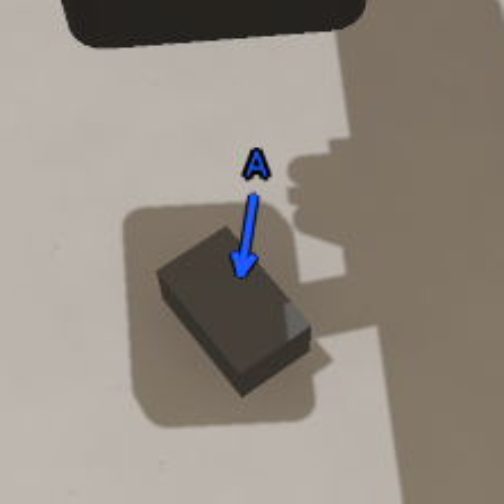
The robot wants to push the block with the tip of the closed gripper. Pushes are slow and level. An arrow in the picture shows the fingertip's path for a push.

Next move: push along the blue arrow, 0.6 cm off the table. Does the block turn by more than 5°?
Yes
